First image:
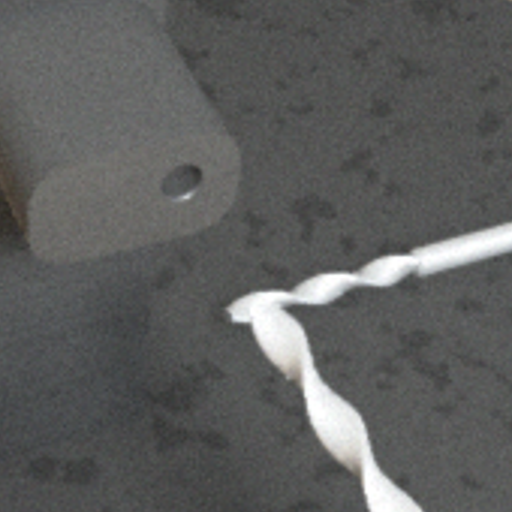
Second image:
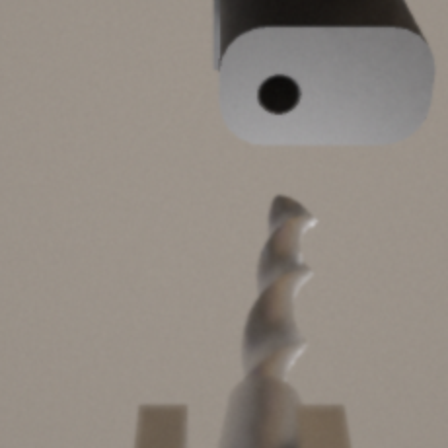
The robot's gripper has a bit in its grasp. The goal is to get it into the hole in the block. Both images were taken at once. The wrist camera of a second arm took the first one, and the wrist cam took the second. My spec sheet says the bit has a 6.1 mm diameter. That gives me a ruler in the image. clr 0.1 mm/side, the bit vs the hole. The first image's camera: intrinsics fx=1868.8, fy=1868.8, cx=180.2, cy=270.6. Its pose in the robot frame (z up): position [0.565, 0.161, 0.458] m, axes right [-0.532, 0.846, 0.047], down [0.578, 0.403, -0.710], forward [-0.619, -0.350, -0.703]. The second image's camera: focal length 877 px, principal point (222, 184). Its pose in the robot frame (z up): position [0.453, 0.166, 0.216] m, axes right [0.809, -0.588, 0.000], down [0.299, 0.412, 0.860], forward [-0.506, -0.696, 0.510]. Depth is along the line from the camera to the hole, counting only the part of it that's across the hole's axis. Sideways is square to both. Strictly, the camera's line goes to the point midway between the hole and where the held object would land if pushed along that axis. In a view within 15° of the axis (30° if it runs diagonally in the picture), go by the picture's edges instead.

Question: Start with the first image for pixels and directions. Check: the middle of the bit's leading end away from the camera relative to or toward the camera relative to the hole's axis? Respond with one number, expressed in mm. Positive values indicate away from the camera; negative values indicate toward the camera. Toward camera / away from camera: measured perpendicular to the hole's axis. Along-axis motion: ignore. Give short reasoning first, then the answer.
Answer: The first image: leading end at (263, 309), hole at (182, 183)
The second image: leading end at (293, 210), hole at (279, 94)
Let g be the gap along the axis, d the offset away from the first image's camera, and s the offset to the right in the first image
s ≈ 0.8 mm
In the first image it looks 20.4 mm out along the axis: 0.74 g + 0.68 d = 20.4
In the second image it looks 14.9 mm out along the axis: 0.42 g - 0.87 d + 0.25 s = 14.9
Solving: g = 29.9 mm, d = -2.5 mm
Answer: -2.5
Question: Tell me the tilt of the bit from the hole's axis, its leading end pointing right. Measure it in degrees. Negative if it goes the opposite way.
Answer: -2
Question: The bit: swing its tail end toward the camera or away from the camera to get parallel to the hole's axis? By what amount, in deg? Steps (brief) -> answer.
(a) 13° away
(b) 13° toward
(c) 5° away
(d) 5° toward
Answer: If it were straight, the bit would be seen about 52° from end-on
It's seen about 65° from end-on
Its tail end leans 65 - 52 = 13° away from the camera, so its leading end points toward the camera
Answer: b
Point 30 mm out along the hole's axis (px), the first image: (263, 322)
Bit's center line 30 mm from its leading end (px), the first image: (378, 487)
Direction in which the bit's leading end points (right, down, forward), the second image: [0.13, -0.34, 0.93]
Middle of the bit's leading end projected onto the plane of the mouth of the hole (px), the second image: (280, 108)
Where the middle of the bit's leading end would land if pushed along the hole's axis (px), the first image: (181, 170)
